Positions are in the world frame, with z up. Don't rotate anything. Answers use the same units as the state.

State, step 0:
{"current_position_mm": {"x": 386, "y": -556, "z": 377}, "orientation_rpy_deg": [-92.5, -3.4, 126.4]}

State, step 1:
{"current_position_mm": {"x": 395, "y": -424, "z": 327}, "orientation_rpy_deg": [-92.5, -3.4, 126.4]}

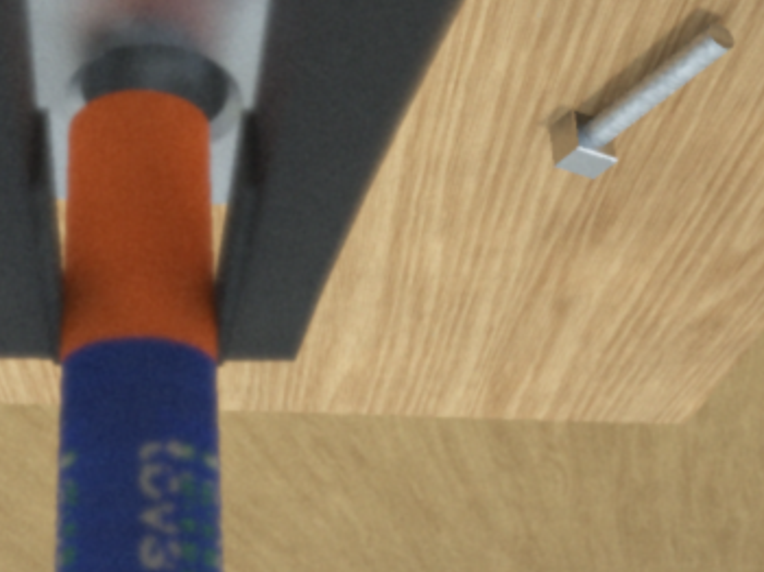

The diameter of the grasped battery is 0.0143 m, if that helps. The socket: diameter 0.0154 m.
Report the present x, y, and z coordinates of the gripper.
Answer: {"x": 395, "y": -424, "z": 327}
